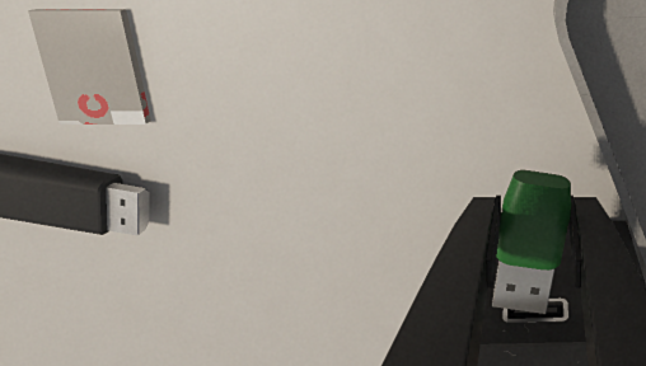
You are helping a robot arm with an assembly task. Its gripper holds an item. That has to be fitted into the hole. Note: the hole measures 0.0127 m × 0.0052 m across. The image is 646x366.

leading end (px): x=519, y=303
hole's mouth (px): x=535, y=310
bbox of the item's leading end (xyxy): [491, 293, 545, 314]
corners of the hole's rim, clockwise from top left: x=508, y=302, x=563, y=301, x=564, y=317, x=506, y=319
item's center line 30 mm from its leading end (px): x=541, y=184
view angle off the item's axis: 50.0 degrees
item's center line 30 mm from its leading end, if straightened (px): x=513, y=182
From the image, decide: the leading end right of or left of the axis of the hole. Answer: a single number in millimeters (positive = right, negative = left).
-3.6
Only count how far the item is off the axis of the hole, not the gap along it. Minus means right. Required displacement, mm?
-3.6 mm
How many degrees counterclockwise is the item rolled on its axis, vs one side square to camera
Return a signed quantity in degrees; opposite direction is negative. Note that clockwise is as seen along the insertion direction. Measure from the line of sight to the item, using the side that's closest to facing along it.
+5.2
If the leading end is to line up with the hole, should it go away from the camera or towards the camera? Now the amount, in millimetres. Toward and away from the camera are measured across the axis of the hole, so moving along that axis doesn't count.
away, 0.6 mm
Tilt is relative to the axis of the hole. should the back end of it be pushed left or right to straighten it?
left
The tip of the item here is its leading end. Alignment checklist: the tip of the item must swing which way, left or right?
right
